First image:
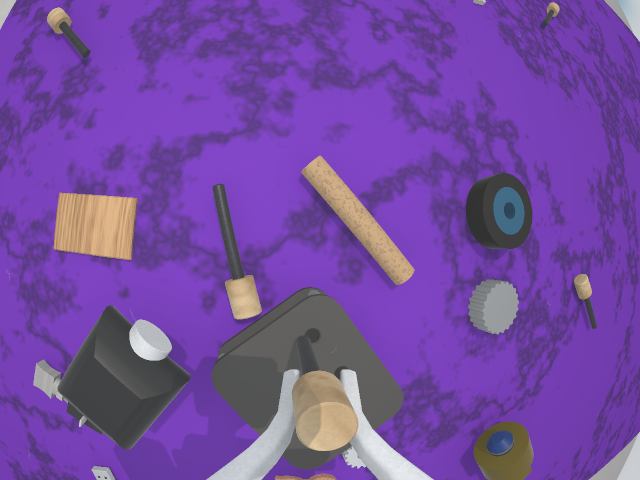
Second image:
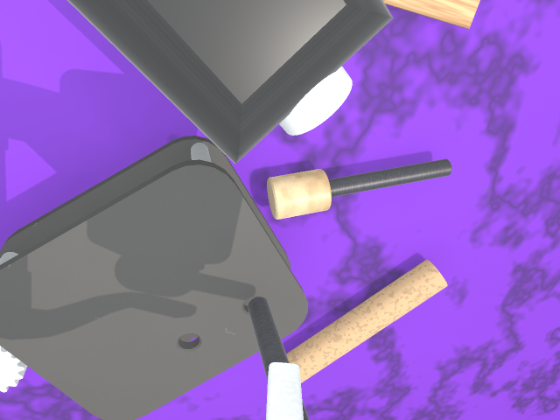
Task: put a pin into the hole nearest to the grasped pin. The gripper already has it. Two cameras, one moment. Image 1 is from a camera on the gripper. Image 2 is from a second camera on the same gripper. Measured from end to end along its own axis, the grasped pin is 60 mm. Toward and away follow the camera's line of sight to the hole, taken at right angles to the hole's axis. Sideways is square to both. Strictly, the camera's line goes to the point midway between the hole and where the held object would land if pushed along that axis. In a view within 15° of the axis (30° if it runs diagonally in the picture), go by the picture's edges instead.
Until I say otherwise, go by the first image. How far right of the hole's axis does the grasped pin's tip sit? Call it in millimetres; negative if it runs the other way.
-4.4

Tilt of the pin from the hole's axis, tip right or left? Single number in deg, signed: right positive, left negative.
3

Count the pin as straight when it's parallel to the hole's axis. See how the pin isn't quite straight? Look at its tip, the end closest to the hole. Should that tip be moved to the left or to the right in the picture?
Left
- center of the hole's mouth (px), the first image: (312, 336)
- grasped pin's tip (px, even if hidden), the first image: (303, 341)
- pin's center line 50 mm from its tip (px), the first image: (321, 405)
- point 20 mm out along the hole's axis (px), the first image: (322, 352)
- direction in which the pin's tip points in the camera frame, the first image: [-0.14, 0.01, 0.99]
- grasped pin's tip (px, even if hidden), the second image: (257, 304)
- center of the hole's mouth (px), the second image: (254, 306)
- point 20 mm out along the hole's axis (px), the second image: (268, 358)
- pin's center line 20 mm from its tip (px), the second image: (273, 355)
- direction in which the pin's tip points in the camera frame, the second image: [-0.23, -0.38, 0.89]
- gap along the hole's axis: 5.1 mm
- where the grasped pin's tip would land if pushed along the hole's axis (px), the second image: (254, 293)
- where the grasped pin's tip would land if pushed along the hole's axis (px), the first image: (301, 338)

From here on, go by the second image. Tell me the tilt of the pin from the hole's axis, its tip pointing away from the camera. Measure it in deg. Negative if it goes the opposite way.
3

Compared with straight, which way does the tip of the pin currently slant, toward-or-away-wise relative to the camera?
Away from the camera
